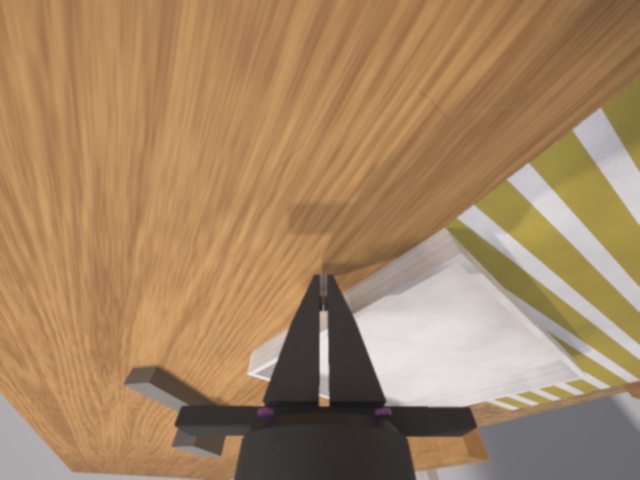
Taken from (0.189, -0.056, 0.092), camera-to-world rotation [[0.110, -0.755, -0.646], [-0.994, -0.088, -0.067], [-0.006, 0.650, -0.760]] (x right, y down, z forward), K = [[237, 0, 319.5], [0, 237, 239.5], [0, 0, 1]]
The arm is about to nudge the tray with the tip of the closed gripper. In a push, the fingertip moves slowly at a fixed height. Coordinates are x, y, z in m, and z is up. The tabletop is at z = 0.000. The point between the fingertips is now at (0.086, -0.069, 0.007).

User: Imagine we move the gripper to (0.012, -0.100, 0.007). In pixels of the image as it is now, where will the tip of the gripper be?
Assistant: (353, 346)

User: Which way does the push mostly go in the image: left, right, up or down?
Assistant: down

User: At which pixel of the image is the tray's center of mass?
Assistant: (412, 357)

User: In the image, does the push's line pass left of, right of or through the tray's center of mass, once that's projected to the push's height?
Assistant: Left of it

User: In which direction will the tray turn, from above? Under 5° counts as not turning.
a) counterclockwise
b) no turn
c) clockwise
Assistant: a

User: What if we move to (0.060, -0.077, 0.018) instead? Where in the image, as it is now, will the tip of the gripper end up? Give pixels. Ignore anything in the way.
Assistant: (331, 325)

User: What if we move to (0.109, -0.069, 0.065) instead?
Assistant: (333, 379)

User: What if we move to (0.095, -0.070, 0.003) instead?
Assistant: (327, 265)
